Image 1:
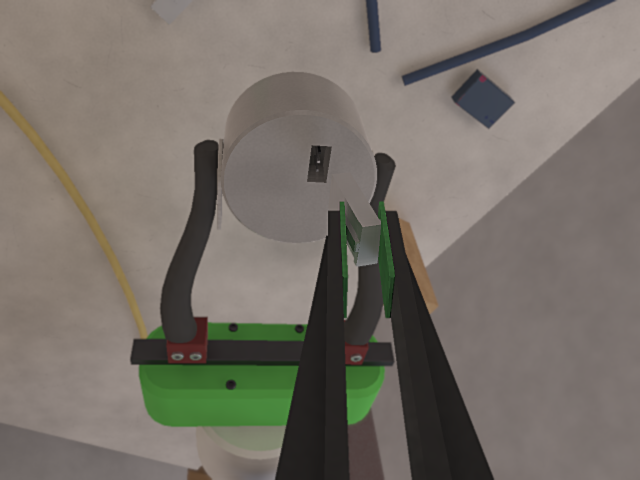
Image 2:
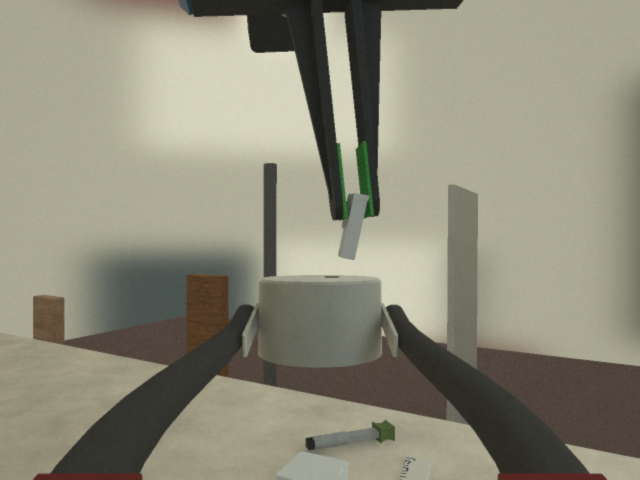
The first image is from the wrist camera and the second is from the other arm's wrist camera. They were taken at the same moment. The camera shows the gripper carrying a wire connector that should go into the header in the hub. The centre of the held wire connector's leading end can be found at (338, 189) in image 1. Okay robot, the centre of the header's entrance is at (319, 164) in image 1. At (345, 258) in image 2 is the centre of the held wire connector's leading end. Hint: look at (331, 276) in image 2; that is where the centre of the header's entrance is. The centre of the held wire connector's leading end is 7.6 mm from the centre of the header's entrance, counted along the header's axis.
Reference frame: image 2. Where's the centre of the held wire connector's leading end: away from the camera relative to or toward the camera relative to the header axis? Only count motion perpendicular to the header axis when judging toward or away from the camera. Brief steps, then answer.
Image 2: leading end at (345, 258), header at (331, 276)
Image 1: leading end at (338, 189), header at (319, 164)
Let g be the gap along the axis, d the offset away from image 2's camera, and s the offset to the right in image 2
s ≈ 5.6 mm
In image 2 it looks 7.4 mm out along the axis: 1.0 g + 0.06 d = 7.4
In image 1 it looks 8.2 mm out along the axis: 0.52 g - 0.81 d + 0.28 s = 8.2
Solving: g = 7.6 mm, d = -3.3 mm
Final answer: toward

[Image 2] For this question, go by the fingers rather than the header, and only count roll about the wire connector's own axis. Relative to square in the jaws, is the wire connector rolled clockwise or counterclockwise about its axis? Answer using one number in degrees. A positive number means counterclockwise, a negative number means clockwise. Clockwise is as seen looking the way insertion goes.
-5

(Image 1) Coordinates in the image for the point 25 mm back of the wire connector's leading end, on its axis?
(369, 245)

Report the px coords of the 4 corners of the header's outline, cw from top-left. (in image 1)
(311, 145), (331, 146), (326, 182), (306, 181)

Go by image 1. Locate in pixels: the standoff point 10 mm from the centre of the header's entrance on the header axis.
(322, 182)

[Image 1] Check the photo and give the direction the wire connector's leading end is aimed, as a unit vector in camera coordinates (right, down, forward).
[-0.30, -0.63, 0.71]

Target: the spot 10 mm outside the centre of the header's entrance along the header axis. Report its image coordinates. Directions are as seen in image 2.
(331, 252)

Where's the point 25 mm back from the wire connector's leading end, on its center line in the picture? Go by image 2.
(358, 196)

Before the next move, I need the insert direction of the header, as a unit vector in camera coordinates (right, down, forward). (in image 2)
[0.00, 1.00, -0.02]

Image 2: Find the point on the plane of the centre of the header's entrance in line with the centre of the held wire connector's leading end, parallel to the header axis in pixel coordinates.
(345, 277)

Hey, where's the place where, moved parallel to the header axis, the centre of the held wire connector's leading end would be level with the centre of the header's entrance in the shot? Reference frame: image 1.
(335, 176)
